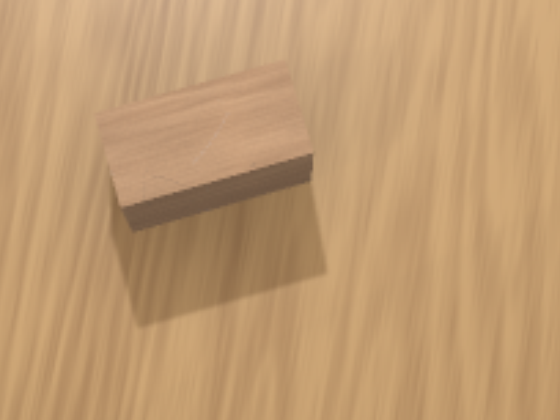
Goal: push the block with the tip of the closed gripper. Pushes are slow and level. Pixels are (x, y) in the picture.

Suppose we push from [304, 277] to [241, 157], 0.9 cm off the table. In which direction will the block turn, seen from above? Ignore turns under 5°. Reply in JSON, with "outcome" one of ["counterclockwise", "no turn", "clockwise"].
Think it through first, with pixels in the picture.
In the picture, it goes mostly up.
The center of mass is at [206, 148]. Projected to the push's height, it's at [207, 154].
The push's line passes right of the center of mass.
Pushing up, right of the center of mass, turns it counterclockwise.
Answer: {"outcome": "counterclockwise"}
